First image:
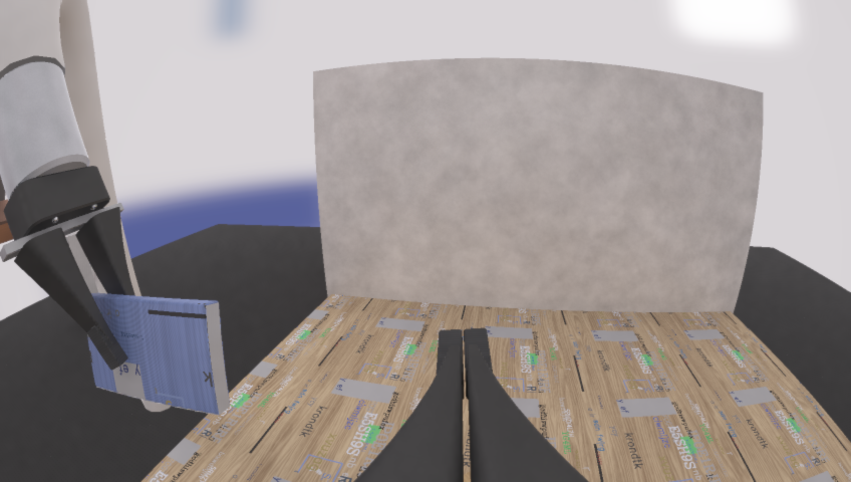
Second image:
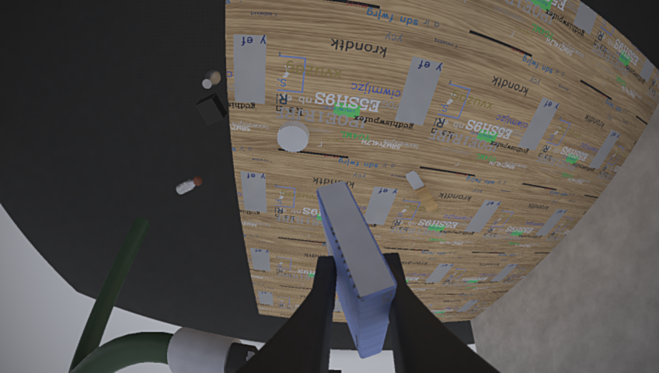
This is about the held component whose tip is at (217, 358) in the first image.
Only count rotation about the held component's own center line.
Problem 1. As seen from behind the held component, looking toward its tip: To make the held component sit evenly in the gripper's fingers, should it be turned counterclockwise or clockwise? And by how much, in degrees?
clockwise, 18°
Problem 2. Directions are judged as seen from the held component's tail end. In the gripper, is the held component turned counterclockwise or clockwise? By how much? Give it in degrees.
counterclockwise, 18°
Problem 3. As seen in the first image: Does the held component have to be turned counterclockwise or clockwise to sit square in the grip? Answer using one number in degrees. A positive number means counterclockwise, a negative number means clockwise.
18
